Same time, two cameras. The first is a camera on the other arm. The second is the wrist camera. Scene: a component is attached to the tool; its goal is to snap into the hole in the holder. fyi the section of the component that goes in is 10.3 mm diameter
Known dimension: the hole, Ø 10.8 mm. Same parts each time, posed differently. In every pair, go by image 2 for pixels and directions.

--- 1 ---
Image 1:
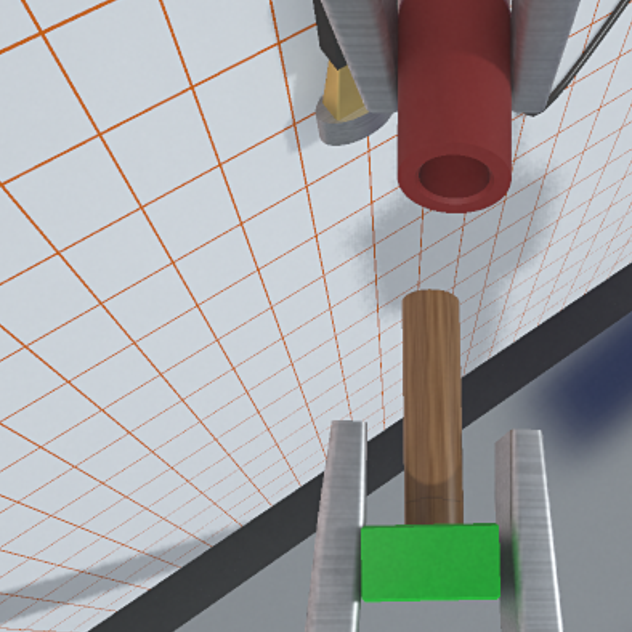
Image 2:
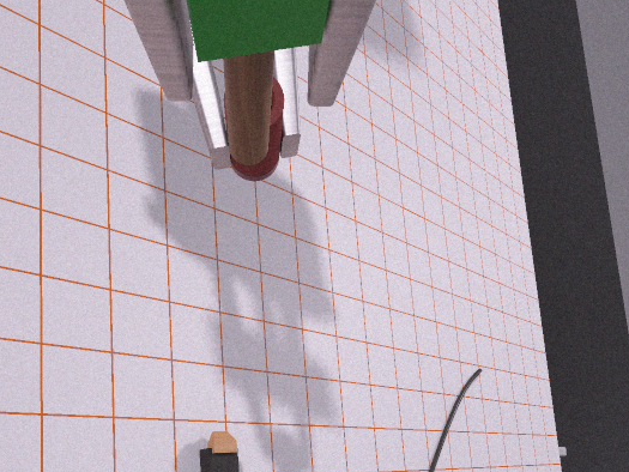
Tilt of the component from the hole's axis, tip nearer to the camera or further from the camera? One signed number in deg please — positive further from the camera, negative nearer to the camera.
-2.2
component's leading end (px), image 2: (248, 146)

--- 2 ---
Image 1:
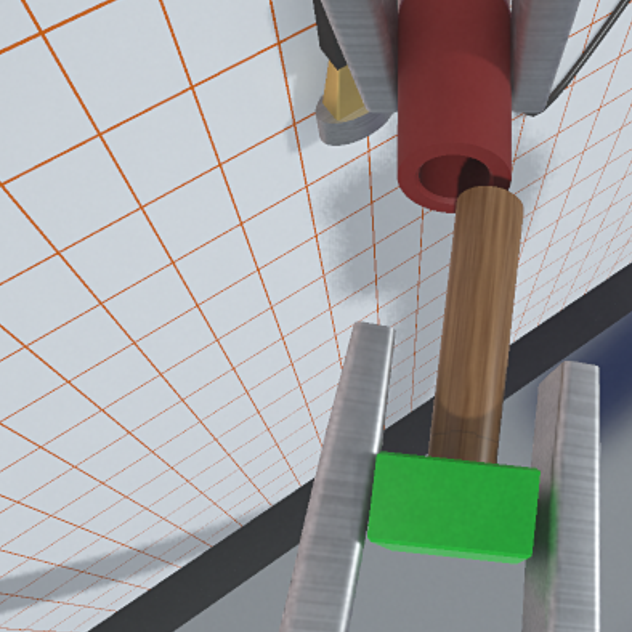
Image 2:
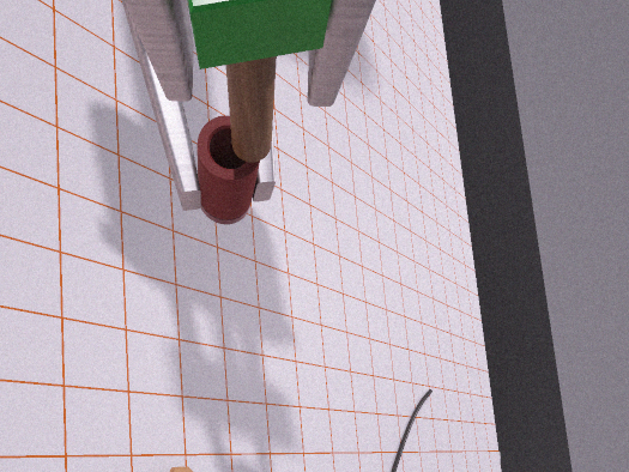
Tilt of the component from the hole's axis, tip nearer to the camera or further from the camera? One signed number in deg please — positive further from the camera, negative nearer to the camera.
1.0
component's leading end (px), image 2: (251, 142)
